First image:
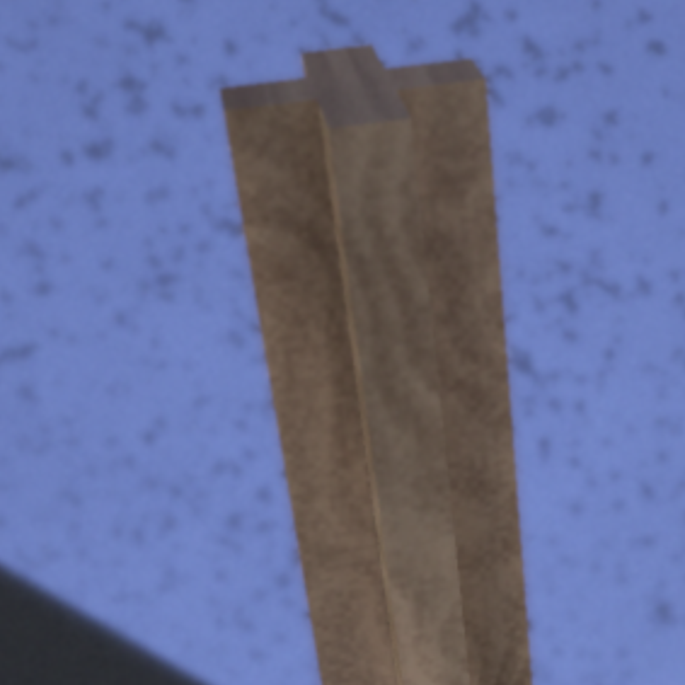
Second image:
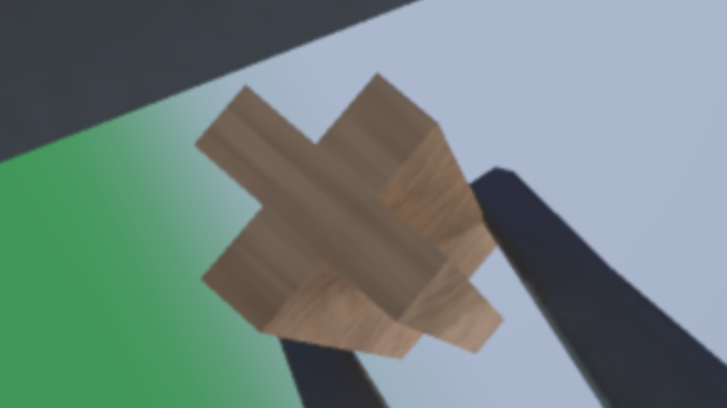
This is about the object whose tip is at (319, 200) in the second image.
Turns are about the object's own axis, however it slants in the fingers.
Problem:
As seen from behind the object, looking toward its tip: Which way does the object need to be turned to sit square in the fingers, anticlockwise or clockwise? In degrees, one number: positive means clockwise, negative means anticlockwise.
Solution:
-16
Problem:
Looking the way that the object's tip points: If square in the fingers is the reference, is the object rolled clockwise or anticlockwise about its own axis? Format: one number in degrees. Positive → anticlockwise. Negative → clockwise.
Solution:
-16
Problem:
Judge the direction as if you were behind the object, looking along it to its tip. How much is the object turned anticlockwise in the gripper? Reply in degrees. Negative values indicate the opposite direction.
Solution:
-16
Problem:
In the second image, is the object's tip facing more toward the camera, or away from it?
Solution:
toward
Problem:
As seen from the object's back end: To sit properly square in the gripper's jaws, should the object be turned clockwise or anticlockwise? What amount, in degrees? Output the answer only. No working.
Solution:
16° anticlockwise
